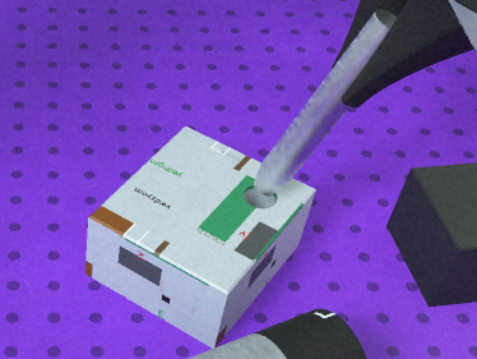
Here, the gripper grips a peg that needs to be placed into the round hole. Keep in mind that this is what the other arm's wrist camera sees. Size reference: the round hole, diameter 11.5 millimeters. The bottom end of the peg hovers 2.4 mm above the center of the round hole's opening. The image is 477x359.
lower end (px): x=263, y=187
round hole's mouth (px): x=260, y=196
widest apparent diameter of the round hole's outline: 34 px
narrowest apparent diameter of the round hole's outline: 23 px
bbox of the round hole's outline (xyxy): [243, 184, 277, 208]
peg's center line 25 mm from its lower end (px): x=305, y=133
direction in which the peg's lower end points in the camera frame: [-0.39, 0.60, 0.70]
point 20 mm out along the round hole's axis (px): x=272, y=151
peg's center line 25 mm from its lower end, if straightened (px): x=278, y=129
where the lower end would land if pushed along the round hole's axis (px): x=262, y=193
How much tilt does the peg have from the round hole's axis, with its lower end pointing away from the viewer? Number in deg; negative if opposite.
-8
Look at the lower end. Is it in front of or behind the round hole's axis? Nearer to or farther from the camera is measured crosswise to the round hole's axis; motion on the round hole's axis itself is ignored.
behind
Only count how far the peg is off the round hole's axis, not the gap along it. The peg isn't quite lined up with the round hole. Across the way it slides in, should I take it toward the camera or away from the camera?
toward
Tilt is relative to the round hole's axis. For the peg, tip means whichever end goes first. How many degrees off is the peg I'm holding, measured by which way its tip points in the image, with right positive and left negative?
-20°
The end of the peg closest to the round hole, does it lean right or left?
It leans left.
